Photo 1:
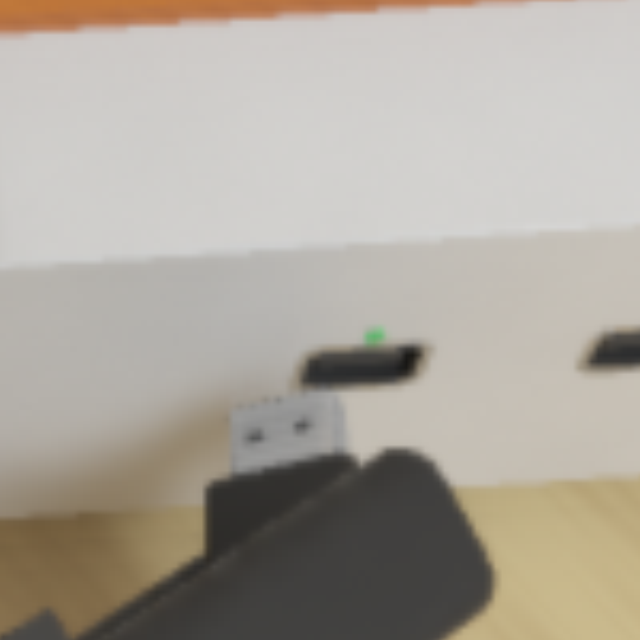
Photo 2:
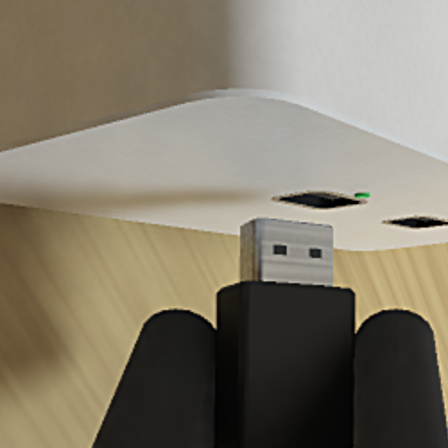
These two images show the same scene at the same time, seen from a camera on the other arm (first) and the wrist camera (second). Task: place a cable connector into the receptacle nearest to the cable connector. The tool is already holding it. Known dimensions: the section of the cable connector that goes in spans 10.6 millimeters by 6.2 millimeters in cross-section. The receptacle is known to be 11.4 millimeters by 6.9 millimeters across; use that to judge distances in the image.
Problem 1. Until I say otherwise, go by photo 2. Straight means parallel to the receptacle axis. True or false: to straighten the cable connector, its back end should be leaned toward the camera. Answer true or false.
false
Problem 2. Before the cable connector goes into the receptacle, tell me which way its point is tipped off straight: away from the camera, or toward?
Away
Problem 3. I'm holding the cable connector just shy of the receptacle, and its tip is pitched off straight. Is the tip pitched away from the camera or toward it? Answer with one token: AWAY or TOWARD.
AWAY
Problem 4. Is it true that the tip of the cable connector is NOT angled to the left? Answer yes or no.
yes
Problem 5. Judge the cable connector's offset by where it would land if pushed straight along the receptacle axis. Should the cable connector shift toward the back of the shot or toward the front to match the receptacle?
Toward the back
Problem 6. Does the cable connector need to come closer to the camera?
No.
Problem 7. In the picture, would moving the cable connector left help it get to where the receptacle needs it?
No
